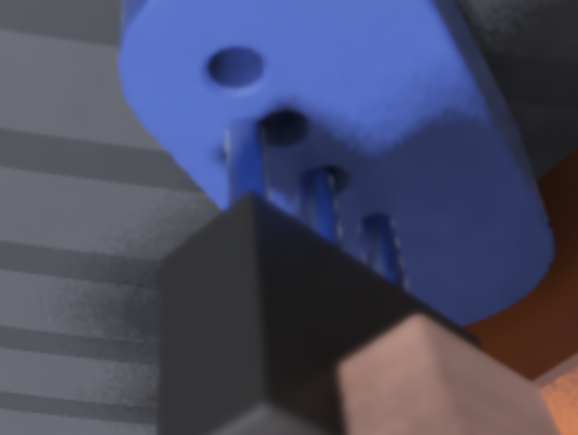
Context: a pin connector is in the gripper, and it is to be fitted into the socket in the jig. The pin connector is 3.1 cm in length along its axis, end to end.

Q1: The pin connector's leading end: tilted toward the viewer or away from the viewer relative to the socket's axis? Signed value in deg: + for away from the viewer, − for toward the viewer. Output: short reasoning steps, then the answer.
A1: Leading end at (313, 182)
10 mm back along its center line: (326, 267)
If it were straight, that would be at (325, 279)
The difference has a component of 10.3 px toward the viewer
At about 7.19 px/mm, that's 10.3 / 7.19 = 1.4 mm
Its tail end leans asin(1.4 / 10) = 8° that way, so its leading end points away from the viewer
Answer: 8
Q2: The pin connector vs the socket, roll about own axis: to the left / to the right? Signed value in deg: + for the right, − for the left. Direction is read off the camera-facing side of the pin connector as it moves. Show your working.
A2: Across its leading end, its midline runs from (301, 191) to (325, 172)
Matched to the socket, that would run from (298, 188) to (328, 175)
So it's rolled about 17° to the left
Answer: -17
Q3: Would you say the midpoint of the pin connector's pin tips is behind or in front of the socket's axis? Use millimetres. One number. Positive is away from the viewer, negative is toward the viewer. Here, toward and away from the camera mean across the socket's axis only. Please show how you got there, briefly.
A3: Leading end at (313, 182), socket at (284, 133)
Gap along the axis ≈ 1.2 mm
Pushed straight in, it lands at (312, 171)
Its miss has a component of 41.5 px away from the viewer
Scale that way ≈ 7.92 px/mm
Offset = 41.5 / 7.92 = 5.2 mm
Answer: 5.2
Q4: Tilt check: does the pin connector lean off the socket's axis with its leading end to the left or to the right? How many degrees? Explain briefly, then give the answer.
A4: Leading end at (313, 182)
10 mm back along its center line: (326, 267)
If it were straight, that would be at (325, 279)
The difference has a component of 1.7 px to the right
At about 12.95 px/mm, that's 1.7 / 12.95 = 0.1 mm
Its tail end leans asin(0.1 / 10) = 1° that way, so its leading end points to the left
Answer: Left, 1 degree
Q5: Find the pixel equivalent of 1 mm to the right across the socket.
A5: 12.3
